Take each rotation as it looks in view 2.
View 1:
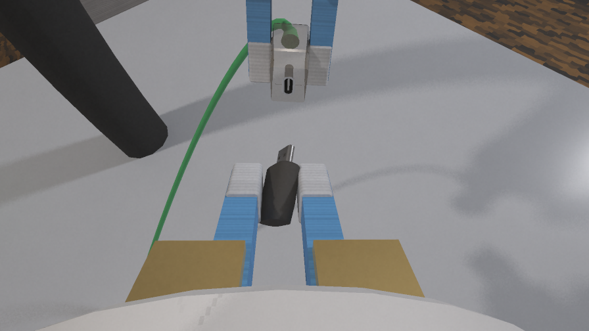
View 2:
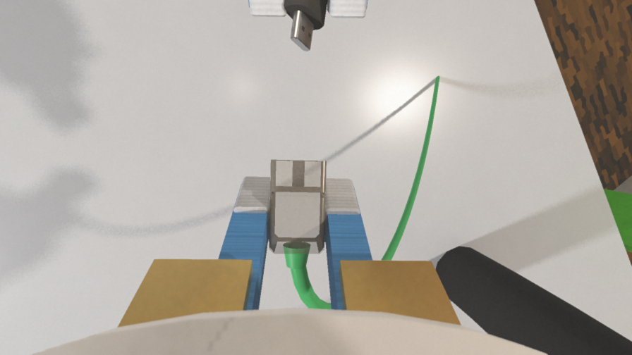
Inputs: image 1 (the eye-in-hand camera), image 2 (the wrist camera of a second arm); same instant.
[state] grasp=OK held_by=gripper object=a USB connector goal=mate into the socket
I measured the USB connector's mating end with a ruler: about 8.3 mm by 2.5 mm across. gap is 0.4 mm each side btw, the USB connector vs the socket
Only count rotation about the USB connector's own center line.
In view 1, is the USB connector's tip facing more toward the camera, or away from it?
Away

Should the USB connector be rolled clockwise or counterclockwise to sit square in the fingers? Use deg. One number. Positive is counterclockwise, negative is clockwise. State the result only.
-29
